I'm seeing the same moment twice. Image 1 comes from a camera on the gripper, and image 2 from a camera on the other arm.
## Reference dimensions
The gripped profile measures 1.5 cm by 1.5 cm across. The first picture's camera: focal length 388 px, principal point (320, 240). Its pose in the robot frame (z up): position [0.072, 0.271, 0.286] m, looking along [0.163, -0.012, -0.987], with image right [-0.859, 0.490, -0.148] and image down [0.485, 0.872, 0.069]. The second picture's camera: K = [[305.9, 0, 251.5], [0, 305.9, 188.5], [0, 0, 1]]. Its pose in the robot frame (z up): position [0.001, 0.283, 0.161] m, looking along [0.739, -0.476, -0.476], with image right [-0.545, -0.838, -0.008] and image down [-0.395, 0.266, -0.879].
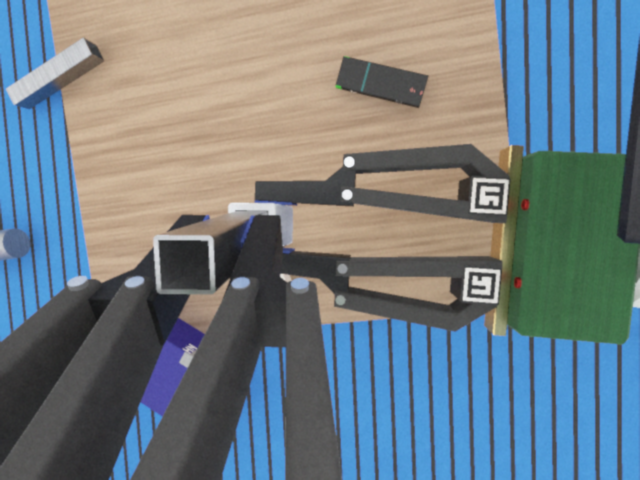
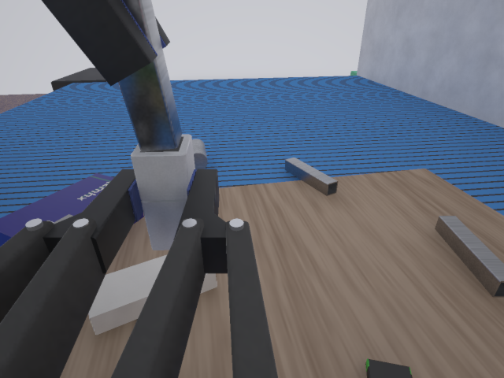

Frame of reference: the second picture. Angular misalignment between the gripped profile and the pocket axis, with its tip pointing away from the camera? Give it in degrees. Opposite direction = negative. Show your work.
If it were straight, the gripped profile would be seen about 68° from end-on
It's seen about 66° from end-on
Its rear end leans 68 - 66 = 2° towards the camera, so its tip points away from the camera
Answer: +2
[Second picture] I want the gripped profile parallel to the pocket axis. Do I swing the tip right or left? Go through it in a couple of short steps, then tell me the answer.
Tip at (162, 141)
20 mm back along its center line: (149, 94)
If it were straight, that would be at (154, 93)
The difference has a component of 5.3 px left
At about 2.73 px/mm, that's 5.3 / 2.73 = 1.9 mm
Its rear end leans asin(1.9 / 20) = 5° that way, so its tip points right
Answer: left
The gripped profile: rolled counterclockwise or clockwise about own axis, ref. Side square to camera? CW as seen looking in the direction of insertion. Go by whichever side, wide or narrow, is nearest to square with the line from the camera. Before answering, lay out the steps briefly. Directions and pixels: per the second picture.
Across its tip, its midline runs from (144, 143) to (180, 139)
Square to the camera, that would run from (144, 145) to (180, 137)
So it's rolled about 17° clockwise
Answer: clockwise
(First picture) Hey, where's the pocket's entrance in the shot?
(251, 227)
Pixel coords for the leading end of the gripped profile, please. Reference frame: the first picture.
(251, 227)
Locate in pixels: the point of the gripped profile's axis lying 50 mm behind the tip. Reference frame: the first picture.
(218, 246)
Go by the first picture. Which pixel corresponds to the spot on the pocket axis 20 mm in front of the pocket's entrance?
(238, 228)
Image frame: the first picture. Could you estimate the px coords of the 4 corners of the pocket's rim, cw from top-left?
(234, 210), (268, 210), (268, 244), (235, 244)
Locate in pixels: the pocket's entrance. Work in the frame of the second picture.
(162, 144)
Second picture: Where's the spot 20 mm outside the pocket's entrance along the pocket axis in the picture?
(155, 95)
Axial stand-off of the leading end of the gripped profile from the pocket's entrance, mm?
1.1 mm
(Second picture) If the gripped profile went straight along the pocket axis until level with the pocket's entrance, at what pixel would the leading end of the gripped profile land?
(162, 144)
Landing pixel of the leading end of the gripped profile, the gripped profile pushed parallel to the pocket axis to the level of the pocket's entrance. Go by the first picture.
(251, 227)
